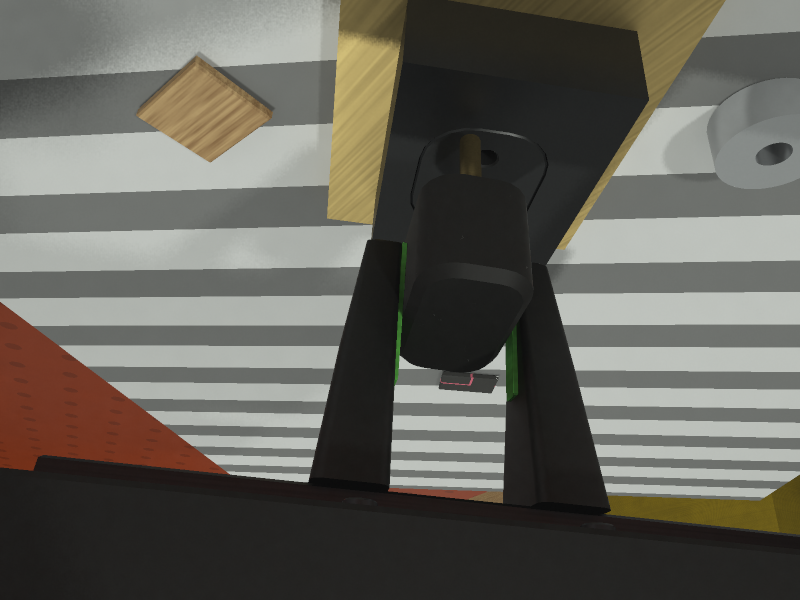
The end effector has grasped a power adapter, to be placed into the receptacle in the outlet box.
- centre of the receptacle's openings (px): (475, 185)
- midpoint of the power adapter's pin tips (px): (458, 172)
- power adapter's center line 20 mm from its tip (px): (458, 241)
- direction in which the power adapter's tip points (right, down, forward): [0.05, -0.82, 0.58]
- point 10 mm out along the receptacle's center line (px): (475, 219)
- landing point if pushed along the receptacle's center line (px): (459, 158)
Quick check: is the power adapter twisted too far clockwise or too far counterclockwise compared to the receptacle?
clockwise
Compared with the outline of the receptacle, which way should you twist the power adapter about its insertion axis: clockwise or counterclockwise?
Twist it counterclockwise.
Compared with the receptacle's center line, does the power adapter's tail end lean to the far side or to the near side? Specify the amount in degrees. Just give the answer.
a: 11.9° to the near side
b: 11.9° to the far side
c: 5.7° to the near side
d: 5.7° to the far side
c
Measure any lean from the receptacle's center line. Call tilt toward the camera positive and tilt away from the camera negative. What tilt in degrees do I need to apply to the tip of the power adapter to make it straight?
+5.7°
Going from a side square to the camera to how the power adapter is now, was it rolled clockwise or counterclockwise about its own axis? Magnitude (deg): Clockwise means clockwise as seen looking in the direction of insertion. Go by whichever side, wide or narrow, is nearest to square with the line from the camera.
14.4° clockwise
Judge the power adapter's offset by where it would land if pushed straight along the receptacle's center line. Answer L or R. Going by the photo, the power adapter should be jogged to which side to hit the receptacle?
R
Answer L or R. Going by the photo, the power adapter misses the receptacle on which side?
L
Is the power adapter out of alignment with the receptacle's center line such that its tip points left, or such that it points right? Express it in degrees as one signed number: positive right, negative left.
-1.1
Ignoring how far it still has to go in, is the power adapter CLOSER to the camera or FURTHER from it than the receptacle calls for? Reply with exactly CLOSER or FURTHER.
CLOSER
